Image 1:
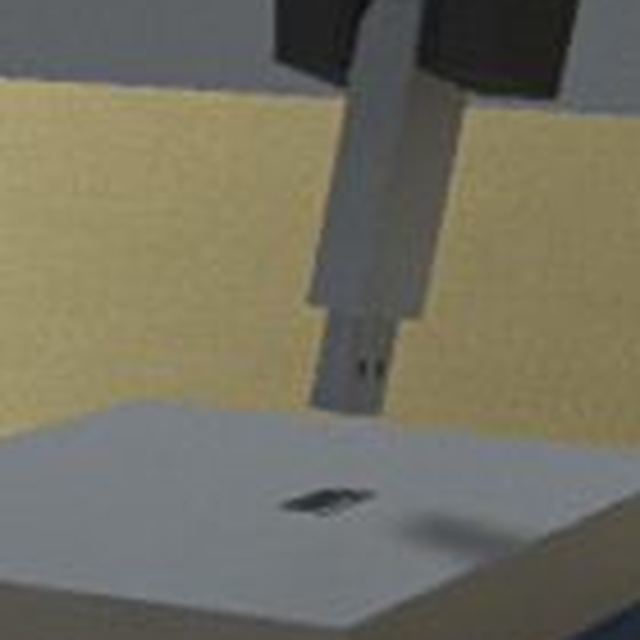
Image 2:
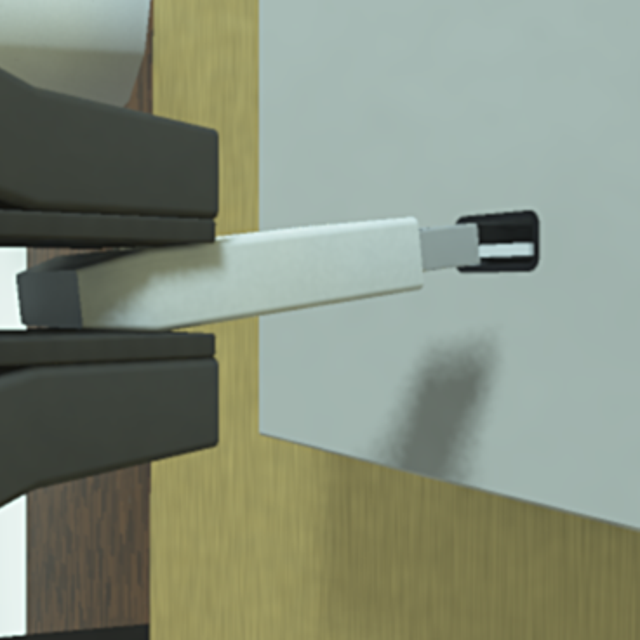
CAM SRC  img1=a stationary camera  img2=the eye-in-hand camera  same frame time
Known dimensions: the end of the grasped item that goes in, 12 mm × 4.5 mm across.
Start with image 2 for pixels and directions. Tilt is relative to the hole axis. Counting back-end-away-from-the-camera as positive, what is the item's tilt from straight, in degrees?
-9 degrees
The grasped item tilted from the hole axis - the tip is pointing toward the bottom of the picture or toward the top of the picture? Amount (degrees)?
Up, 6°
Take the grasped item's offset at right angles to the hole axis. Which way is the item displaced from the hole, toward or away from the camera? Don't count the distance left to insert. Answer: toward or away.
toward
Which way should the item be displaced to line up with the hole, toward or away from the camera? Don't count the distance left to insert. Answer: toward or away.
away
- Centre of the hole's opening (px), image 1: [327, 500]
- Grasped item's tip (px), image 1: [345, 411]
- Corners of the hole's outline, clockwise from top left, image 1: [284, 507], [331, 489], [370, 494], [324, 512]
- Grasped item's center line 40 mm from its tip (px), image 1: [411, 79]
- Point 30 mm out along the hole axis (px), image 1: [334, 252]
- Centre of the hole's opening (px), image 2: [495, 242]
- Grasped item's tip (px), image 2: [438, 245]
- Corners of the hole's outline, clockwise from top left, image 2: [459, 224], [533, 218], [533, 263], [459, 265]
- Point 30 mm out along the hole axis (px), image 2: [278, 239]
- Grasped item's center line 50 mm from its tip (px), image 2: [58, 297]
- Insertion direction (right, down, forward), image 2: [0.94, 0.00, 0.34]
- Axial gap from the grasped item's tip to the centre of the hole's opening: 10.5 mm
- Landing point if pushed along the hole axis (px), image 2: [511, 246]
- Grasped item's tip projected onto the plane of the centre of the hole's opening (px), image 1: [342, 497]
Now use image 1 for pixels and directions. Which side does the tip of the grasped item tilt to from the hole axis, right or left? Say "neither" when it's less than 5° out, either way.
Left
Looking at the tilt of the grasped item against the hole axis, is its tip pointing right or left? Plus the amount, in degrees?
Left, 10°
